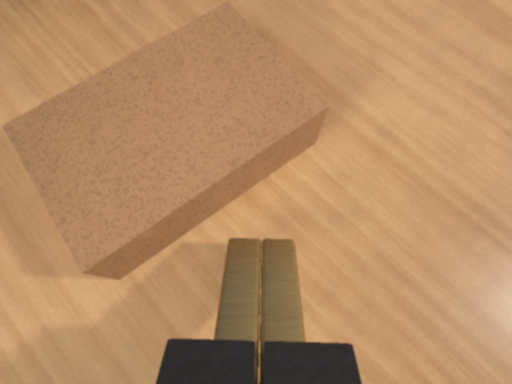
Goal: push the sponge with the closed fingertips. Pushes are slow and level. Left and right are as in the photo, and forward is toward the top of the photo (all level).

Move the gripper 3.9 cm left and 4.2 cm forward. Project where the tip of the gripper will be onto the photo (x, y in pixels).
(164, 146)

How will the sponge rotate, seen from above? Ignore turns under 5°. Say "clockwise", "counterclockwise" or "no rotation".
clockwise
